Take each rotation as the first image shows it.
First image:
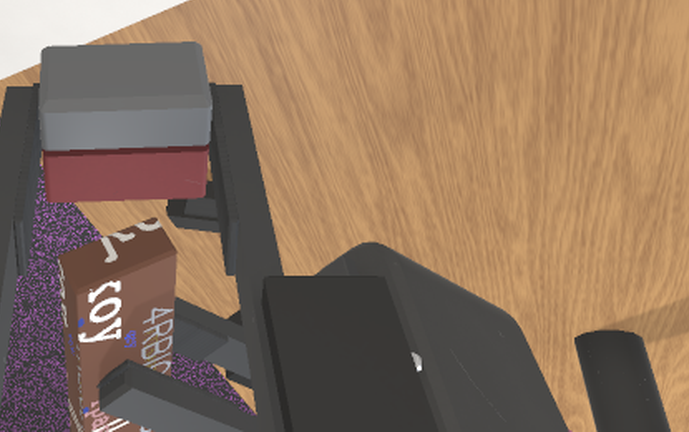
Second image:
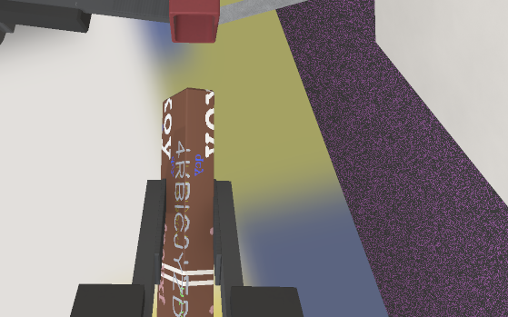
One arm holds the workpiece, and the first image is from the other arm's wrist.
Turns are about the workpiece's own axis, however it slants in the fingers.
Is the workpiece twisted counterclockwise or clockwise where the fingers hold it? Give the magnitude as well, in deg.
Counterclockwise, 23°
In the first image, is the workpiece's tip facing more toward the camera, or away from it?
Toward
